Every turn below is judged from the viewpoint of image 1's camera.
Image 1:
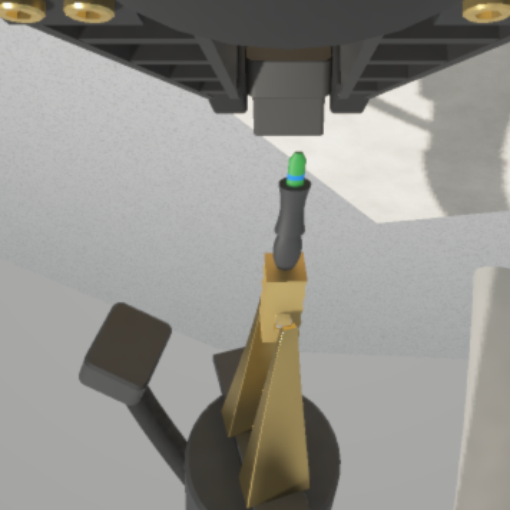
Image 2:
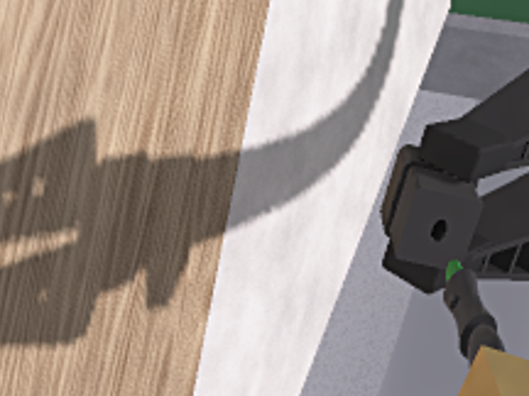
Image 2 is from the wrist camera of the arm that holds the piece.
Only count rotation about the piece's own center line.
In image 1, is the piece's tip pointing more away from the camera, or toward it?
toward

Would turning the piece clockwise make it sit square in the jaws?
no
